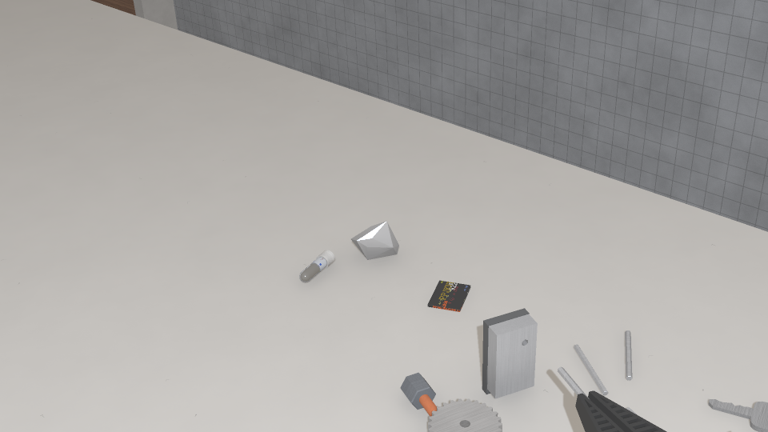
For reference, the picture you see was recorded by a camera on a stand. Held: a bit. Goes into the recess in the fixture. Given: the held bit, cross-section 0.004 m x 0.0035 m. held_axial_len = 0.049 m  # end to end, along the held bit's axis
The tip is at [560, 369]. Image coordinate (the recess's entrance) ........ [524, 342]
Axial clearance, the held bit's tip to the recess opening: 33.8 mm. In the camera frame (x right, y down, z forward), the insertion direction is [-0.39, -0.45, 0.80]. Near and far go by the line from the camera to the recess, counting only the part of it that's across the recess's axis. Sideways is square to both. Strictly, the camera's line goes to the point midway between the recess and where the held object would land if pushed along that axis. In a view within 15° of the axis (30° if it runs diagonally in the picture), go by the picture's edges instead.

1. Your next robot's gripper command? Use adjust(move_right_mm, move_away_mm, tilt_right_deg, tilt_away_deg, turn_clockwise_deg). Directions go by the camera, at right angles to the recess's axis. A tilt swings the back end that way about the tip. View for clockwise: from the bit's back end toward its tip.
adjust(-4.6, 1.0, 2, 2, -7)
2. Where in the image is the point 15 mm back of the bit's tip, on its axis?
[573, 385]
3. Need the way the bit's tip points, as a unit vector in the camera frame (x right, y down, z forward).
[-0.35, -0.46, 0.82]
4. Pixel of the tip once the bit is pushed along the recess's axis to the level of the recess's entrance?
[529, 336]
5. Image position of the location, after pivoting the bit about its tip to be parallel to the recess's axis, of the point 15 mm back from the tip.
[574, 384]
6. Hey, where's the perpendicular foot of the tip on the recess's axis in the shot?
[554, 375]
